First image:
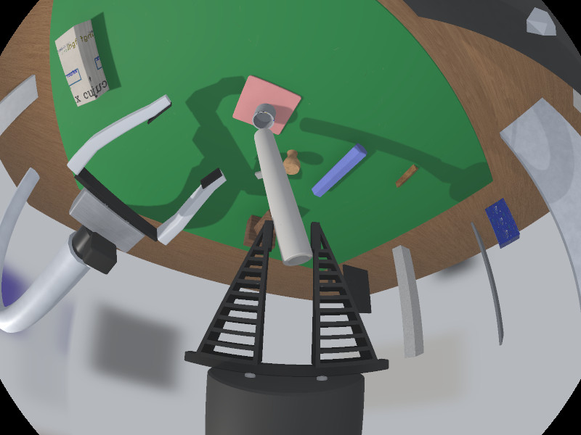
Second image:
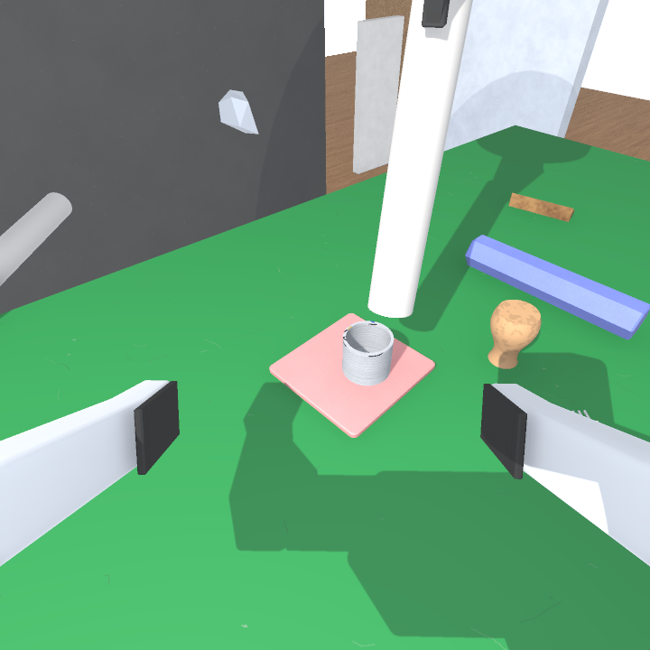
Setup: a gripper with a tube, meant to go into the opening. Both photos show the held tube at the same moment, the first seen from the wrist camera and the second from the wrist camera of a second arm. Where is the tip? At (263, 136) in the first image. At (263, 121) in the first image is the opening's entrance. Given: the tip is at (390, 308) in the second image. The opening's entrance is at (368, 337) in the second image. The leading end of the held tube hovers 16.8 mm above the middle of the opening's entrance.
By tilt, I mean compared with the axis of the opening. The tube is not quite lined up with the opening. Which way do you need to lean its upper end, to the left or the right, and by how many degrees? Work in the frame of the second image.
To the left, 3.6°
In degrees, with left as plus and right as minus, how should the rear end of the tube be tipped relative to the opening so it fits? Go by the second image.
+3.6°
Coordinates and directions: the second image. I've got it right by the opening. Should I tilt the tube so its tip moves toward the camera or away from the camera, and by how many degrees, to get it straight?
Tip away from the camera, 15.7°
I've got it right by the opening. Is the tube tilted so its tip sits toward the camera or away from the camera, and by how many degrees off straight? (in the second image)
Tip toward the camera, 15.7°
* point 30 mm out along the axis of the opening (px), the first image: (258, 136)
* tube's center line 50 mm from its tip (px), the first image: (272, 169)
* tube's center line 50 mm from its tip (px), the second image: (410, 187)
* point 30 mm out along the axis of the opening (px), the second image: (372, 282)
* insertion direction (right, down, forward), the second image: [0.01, 0.76, 0.65]
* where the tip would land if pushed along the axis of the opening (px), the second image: (386, 337)
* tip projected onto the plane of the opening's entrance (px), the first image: (265, 127)
